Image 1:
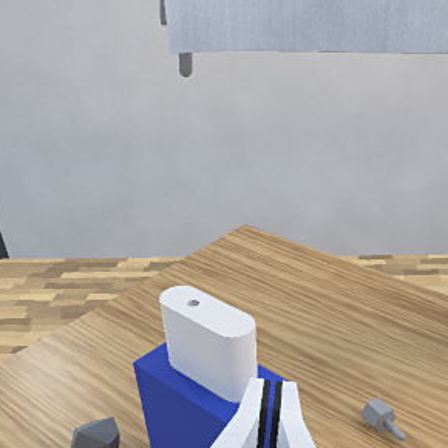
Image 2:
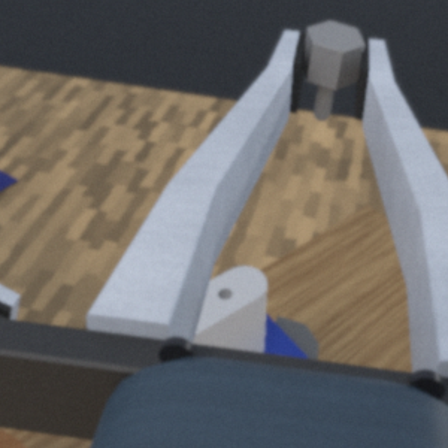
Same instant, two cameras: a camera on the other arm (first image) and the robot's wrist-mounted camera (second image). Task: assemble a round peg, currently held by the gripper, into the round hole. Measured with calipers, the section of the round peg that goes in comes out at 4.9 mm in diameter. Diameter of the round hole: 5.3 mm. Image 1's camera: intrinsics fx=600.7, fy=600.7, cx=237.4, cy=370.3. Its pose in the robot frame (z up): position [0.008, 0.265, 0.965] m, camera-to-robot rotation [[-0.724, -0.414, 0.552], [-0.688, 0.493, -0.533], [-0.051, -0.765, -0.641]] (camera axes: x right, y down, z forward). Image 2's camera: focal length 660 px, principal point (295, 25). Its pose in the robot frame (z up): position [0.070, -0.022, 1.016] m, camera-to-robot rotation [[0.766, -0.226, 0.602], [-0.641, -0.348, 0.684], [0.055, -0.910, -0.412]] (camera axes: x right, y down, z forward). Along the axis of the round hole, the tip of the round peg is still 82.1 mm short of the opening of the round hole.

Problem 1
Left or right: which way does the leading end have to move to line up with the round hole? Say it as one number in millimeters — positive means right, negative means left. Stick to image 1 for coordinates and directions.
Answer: -6.8
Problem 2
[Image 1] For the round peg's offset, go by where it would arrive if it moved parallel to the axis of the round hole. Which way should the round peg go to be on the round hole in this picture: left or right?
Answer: left
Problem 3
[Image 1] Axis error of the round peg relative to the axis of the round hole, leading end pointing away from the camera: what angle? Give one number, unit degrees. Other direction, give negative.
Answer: -4
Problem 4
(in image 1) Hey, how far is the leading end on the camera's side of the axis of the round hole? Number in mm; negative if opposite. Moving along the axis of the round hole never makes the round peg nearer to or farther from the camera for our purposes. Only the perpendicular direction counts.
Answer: -29.4
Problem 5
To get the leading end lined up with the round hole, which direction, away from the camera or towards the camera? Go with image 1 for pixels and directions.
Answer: towards
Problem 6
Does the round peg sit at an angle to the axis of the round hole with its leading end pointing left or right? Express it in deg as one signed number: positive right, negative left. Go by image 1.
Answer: -5
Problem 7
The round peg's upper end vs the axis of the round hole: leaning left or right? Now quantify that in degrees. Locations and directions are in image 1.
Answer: 5° right
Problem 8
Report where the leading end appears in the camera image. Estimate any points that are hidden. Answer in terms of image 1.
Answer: (185, 77)
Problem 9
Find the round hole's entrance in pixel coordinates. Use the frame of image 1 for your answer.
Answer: (193, 303)
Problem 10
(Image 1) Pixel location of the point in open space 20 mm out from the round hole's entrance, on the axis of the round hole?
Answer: (188, 262)
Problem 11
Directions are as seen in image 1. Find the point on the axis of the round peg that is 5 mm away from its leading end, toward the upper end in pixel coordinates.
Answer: (185, 62)
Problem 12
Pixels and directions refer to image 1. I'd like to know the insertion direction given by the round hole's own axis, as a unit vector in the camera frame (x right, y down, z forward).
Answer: [0.05, 0.77, 0.64]
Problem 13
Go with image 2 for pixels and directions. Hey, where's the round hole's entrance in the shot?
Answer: (225, 293)
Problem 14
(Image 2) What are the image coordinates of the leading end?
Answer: (320, 119)
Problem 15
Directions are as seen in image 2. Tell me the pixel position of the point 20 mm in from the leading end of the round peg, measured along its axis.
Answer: (330, 65)
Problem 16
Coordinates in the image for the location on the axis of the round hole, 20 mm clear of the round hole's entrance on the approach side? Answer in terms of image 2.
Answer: (226, 252)
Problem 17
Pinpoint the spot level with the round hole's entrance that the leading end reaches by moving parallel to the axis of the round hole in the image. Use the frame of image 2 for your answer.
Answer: (304, 312)
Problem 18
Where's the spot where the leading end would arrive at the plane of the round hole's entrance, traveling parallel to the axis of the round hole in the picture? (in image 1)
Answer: (204, 267)
